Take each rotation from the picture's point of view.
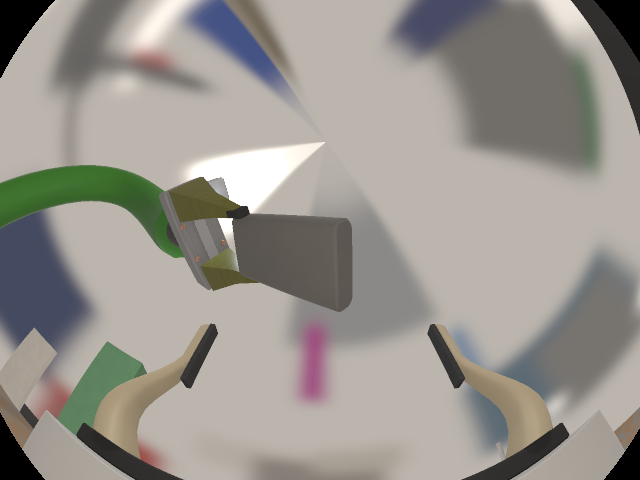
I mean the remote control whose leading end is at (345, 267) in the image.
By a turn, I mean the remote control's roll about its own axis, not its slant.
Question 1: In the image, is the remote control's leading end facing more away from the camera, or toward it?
toward
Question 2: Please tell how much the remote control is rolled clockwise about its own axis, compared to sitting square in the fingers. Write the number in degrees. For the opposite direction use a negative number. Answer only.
15
